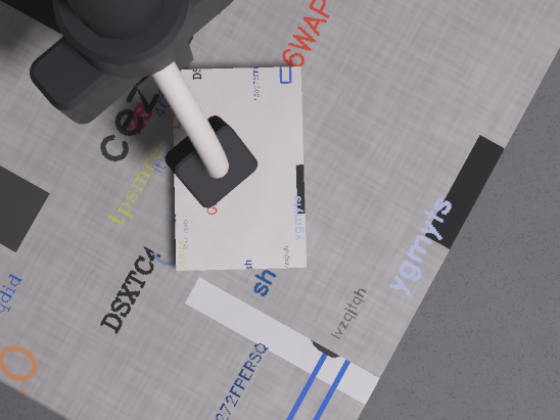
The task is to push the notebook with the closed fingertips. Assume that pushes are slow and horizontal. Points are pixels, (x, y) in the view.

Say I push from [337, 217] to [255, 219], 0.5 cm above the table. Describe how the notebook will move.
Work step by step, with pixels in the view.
In the view, it goes mostly left.
The center of mass is at [239, 168].
The push's line passes below the center of mass.
Pushing left, below the center of mass, turns it clockwise.
Answer: It slides, and turns clockwise by about 25° (seen from above).
